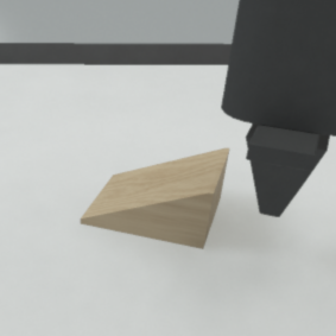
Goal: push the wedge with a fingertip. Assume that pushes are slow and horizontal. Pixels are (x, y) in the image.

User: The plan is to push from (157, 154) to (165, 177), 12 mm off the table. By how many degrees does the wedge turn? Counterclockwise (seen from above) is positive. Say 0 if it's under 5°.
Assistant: 0

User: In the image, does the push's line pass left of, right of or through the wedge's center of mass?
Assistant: Through it

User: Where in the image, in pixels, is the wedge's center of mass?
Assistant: (171, 196)

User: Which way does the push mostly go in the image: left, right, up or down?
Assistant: down
